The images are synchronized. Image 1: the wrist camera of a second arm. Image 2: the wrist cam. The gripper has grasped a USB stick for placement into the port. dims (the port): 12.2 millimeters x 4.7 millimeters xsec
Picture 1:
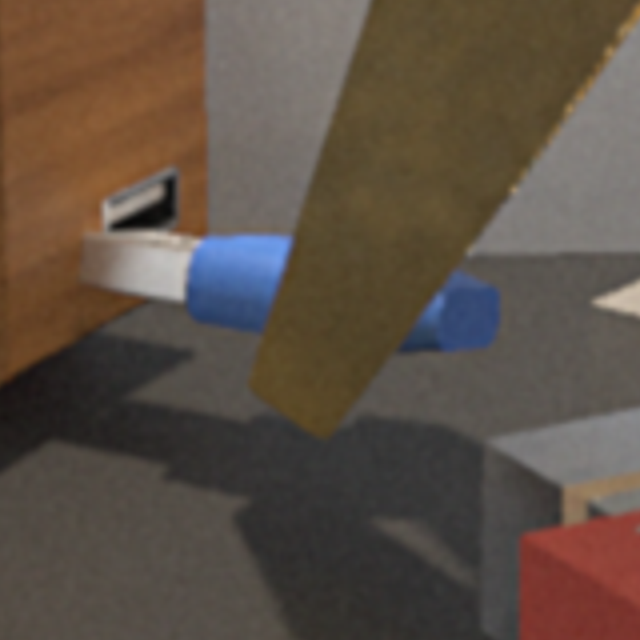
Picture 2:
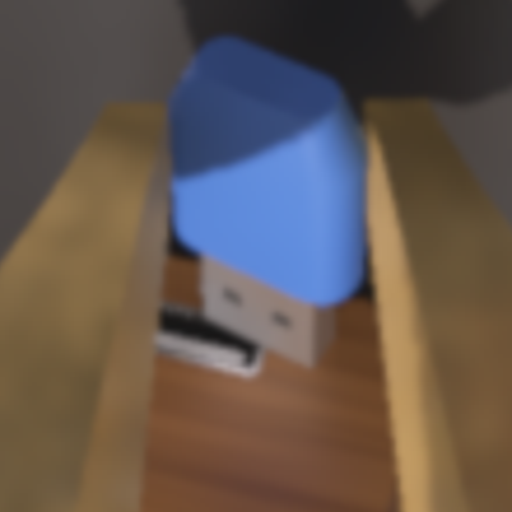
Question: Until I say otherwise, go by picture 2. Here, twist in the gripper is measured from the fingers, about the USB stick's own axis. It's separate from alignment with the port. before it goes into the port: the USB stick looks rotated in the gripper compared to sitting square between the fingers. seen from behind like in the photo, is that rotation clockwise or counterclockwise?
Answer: clockwise

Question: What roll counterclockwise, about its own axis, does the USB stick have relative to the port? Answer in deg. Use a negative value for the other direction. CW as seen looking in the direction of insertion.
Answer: -15

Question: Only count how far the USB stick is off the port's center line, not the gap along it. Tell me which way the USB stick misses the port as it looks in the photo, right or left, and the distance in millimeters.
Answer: Right, 7 millimeters

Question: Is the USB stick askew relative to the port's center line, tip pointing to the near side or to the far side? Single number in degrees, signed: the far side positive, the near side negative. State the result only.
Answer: 0
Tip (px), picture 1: (114, 257)
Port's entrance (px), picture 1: (142, 213)
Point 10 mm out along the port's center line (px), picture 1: (238, 229)
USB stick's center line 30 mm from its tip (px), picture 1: (422, 310)
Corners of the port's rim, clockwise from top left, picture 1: (106, 205), (175, 172), (176, 221), (107, 256)
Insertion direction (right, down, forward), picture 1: [-0.84, -0.08, 0.54]
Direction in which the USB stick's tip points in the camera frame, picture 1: [-0.84, -0.08, 0.54]
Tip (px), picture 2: (269, 327)
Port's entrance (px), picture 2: (197, 335)
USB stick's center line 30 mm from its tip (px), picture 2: (267, 113)
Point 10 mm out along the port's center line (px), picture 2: (193, 272)
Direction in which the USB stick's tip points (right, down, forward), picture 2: [0.00, 0.66, 0.75]
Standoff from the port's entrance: 1 mm
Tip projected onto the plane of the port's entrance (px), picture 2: (269, 333)
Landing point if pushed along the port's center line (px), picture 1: (105, 256)
